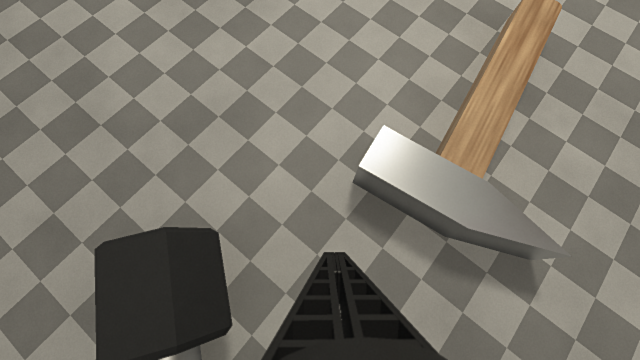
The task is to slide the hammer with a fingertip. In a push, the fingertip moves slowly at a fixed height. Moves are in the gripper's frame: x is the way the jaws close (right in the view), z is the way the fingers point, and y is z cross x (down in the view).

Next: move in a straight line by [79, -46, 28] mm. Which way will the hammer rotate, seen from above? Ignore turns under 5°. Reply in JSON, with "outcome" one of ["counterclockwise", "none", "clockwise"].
{"outcome": "none"}

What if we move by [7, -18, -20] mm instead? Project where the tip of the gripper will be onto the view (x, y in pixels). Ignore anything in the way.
[353, 252]

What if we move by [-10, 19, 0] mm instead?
[313, 301]

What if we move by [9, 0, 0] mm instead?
[351, 266]
